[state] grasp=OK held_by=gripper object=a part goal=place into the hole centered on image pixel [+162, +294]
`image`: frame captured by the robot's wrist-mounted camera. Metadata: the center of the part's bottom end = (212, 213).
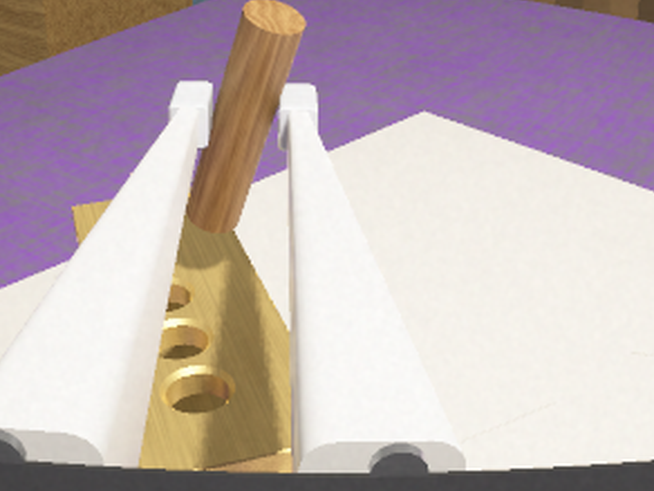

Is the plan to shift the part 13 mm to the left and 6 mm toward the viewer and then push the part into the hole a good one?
Not yet. Tilt the part's top 15° to the left and 16° away from the viewer, pivoting on its tip. Then make that move, and guide it straight in.
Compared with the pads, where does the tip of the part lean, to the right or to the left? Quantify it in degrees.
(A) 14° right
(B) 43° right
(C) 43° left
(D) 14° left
D
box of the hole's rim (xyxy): [135, 279, 190, 309]
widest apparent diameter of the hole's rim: 55 px
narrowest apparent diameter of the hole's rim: 30 px
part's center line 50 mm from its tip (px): (268, 33)
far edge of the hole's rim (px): (162, 279)
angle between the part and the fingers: 74°
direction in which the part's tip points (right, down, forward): [-0.29, 0.76, 0.58]
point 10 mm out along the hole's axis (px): (158, 257)
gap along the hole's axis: 17 mm
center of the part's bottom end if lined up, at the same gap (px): (155, 231)
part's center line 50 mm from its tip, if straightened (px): (198, 2)
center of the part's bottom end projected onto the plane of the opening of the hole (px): (217, 275)
